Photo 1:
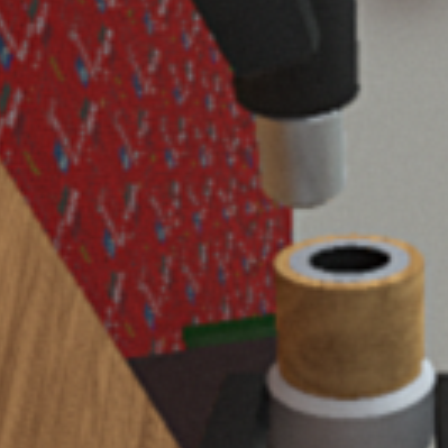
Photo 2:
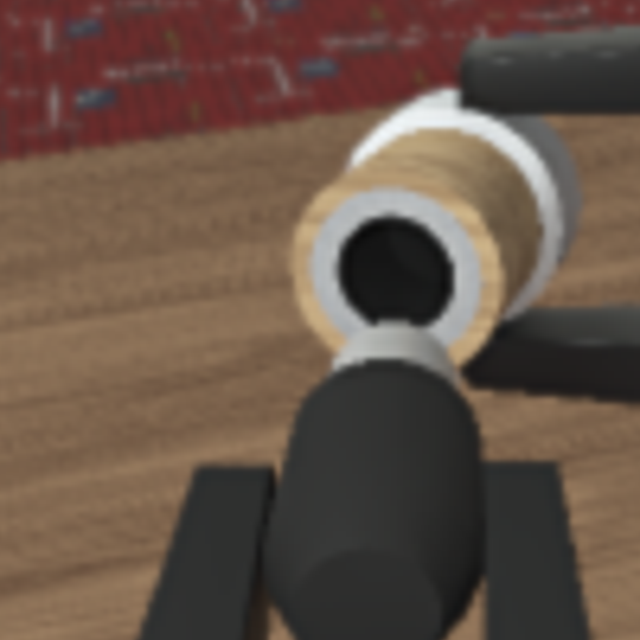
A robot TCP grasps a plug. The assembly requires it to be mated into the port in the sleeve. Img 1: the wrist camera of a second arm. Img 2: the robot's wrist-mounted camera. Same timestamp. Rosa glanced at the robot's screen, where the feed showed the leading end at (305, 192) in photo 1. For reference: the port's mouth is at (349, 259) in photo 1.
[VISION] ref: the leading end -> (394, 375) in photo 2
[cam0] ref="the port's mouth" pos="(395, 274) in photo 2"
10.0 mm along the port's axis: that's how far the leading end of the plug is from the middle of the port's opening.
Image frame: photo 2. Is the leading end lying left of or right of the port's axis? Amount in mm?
right, 3.1 mm
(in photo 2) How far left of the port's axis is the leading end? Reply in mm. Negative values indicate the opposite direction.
-3.1
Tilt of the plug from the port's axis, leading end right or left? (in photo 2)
left
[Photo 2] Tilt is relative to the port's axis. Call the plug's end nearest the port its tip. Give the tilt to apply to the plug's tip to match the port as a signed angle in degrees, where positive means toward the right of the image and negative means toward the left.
+15°
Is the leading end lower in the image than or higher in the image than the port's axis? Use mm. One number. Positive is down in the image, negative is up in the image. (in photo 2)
5.1
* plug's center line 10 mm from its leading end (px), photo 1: (299, 121)
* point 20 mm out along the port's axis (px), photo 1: (346, 108)
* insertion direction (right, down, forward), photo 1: [0.00, 0.96, 0.28]
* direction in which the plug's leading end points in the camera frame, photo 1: [0.01, 0.85, 0.52]
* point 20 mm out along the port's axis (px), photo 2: (315, 356)
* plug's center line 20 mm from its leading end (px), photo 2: (381, 484)
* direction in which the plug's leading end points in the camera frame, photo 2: [-0.02, -0.22, 0.98]
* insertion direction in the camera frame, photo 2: [0.25, -0.20, 0.95]
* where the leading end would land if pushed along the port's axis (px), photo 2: (429, 333)
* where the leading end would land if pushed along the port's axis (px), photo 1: (307, 268)
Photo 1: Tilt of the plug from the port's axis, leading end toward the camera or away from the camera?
away
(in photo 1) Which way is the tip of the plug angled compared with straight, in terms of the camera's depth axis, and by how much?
Away from the camera, 15°
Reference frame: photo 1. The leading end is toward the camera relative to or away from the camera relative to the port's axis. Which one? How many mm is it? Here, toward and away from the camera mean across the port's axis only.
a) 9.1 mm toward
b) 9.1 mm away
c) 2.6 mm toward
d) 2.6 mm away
c
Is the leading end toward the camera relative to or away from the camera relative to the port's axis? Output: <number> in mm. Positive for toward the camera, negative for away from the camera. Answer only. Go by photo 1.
2.6
